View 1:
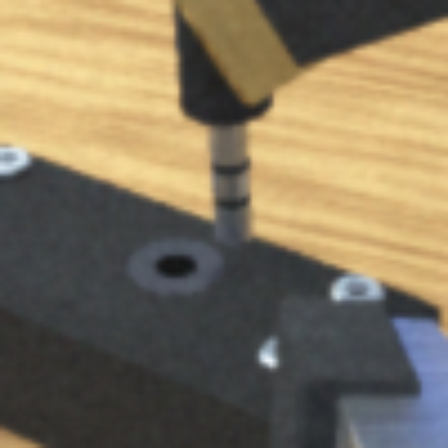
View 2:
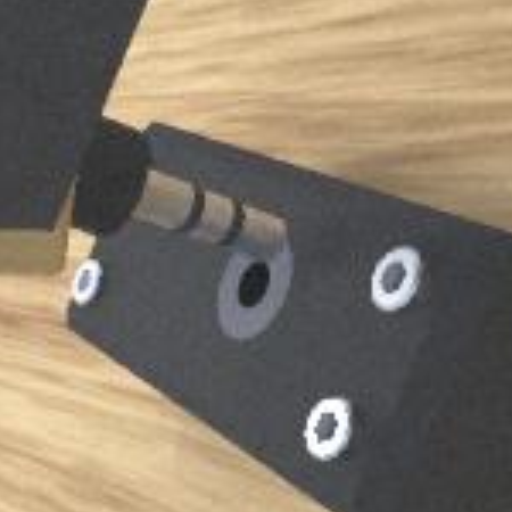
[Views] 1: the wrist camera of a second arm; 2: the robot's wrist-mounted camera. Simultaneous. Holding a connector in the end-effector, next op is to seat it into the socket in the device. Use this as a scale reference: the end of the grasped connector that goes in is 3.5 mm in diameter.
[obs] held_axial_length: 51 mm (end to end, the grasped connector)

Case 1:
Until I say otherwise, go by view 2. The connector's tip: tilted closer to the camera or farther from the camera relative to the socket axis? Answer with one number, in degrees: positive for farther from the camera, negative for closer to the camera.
-2

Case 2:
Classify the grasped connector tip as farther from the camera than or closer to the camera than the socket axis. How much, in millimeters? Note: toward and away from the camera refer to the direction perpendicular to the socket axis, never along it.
4.0 mm closer

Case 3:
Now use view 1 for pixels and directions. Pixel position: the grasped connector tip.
[234, 238]

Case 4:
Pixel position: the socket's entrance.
[176, 266]

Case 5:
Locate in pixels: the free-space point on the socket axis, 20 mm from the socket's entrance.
[170, 71]

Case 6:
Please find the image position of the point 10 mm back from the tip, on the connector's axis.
[228, 143]

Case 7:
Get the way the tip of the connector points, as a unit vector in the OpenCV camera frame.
[0.09, 0.79, 0.61]

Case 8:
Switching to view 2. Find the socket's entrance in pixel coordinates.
[254, 284]

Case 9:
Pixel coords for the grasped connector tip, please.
[275, 242]

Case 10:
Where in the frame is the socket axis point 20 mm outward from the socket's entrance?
[38, 202]

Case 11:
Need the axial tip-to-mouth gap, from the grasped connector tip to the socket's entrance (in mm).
2.4

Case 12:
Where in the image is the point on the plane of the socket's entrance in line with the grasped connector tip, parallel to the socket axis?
[300, 252]

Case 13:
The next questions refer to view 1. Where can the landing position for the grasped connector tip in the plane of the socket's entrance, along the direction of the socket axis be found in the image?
[234, 260]
